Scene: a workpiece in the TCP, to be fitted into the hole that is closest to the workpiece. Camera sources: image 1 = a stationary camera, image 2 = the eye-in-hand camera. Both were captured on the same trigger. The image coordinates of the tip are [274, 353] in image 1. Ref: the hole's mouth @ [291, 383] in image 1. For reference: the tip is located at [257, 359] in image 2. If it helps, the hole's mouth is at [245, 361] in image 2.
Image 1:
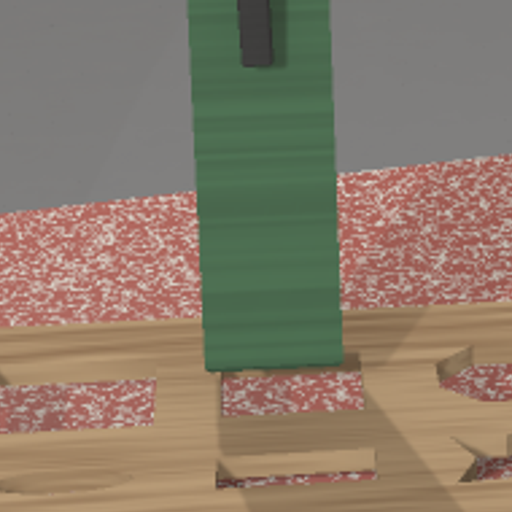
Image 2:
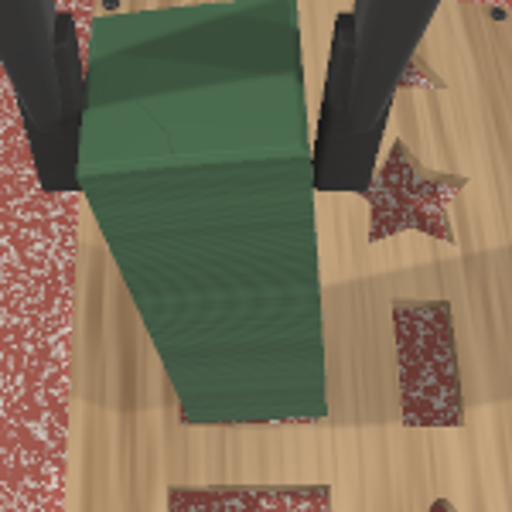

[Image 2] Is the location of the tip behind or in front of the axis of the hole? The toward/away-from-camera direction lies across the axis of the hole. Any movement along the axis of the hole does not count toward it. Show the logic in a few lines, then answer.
Image 2: tip at [257, 359], hole at [245, 361]
Image 1: tip at [274, 353], hole at [291, 383]
Let g be the gap along the axis, d the offset away from image 2's camera, and s the offset to the right in image 2
s ≈ 2.9 mm
In image 2 it looks 0.6 mm out along the axis: 0.42 g + 0.91 d - 0.01 s = 0.6
In image 1 it looks 7.5 mm out along the axis: 0.91 g - 0.05 d - 0.4 s = 7.5
Solving: g = 9.3 mm, d = -3.6 mm
=> in front
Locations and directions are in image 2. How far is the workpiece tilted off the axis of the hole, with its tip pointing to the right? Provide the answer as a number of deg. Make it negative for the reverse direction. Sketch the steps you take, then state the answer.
Tip at [257, 359]
50 mm back along its center line: [233, 254]
If it were straight, that would be at [271, 253]
The difference has a component of 37.2 px to the left
At about 5.16 px/mm, that's 37.2 / 5.16 = 7.2 mm
Its rear end leans asin(7.2 / 50) = 8° that way, so its tip points to the right
=> 8
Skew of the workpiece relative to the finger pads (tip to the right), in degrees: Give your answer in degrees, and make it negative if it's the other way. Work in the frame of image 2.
8
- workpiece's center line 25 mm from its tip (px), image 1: [270, 252]
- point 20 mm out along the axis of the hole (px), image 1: [288, 307]
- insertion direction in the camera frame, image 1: [0.01, 0.95, 0.32]
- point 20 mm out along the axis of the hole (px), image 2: [249, 325]
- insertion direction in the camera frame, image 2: [0.00, 0.30, 0.96]
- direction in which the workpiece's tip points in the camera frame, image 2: [0.15, 0.29, 0.95]
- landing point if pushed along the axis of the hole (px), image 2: [255, 374]
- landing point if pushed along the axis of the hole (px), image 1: [276, 388]
